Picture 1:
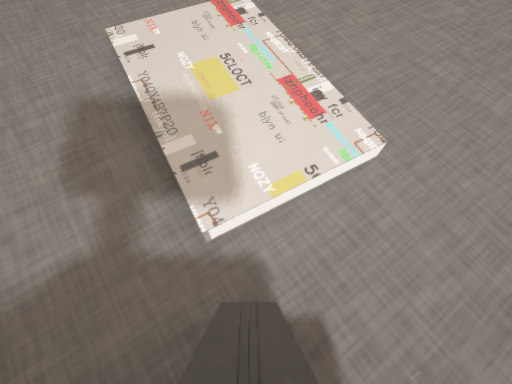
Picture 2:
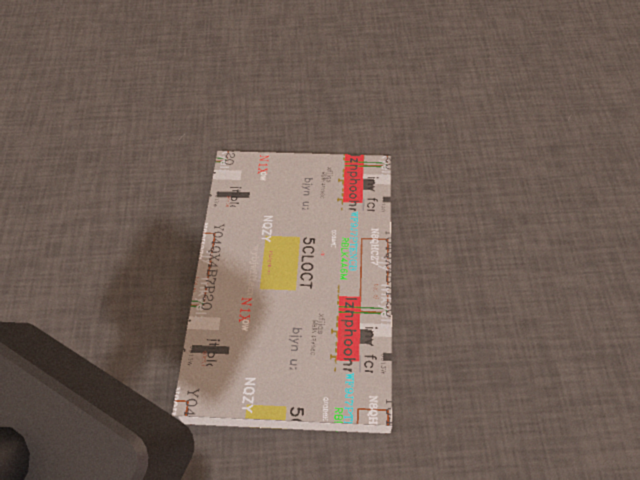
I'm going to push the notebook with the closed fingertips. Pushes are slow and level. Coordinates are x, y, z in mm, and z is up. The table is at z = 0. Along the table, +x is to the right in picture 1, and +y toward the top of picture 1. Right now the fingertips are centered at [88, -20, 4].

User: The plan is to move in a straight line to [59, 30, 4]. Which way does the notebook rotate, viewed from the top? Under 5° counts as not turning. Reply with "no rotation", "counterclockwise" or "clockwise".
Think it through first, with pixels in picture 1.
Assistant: The push goes from [248, 310] to [178, 175].
In picture 1, it goes mostly up.
The center of mass is at [229, 87].
The push's line passes left of the center of mass.
Pushing up, left of the center of mass, turns it clockwise.
Answer: clockwise

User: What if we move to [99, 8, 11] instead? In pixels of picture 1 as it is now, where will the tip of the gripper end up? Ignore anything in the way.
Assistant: [281, 219]

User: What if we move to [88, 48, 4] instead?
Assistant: [250, 140]
